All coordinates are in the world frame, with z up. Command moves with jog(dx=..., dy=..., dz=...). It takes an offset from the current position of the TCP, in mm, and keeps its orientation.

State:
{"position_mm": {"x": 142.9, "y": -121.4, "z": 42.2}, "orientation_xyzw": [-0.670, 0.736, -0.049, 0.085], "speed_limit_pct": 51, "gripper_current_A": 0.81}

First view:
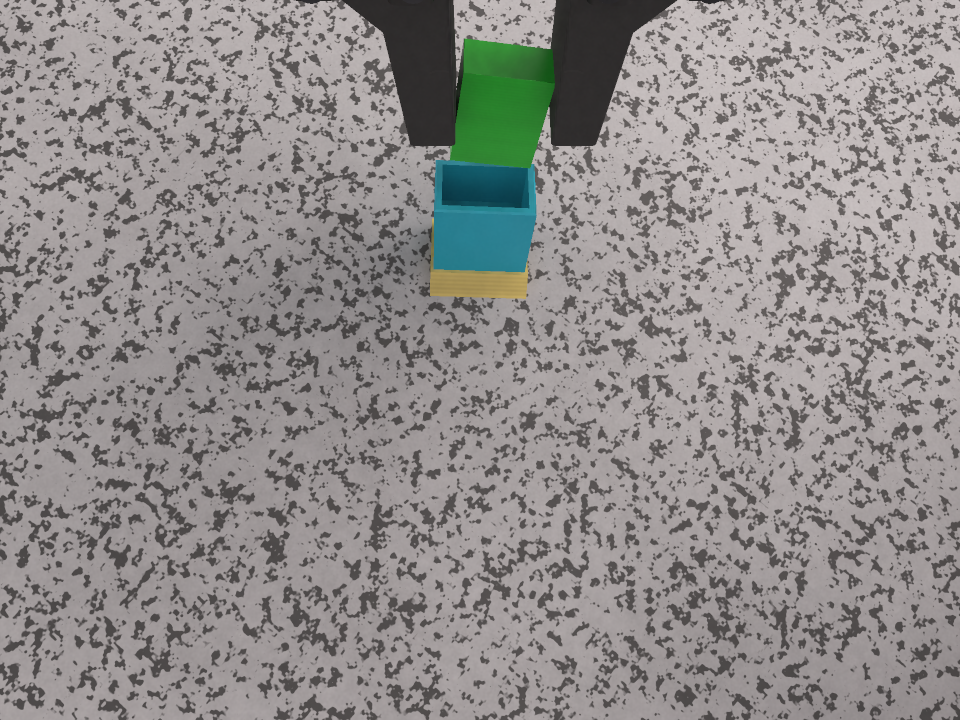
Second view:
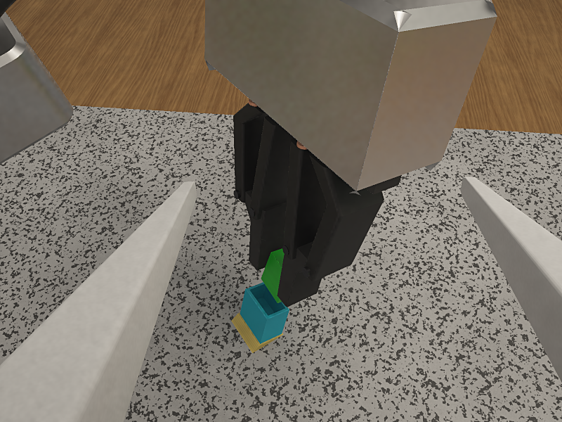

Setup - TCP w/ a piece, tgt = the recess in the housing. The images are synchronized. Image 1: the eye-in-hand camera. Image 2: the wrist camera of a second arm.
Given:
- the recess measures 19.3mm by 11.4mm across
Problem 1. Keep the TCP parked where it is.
jog(dx=0.0, dy=0.0, dz=0.0)
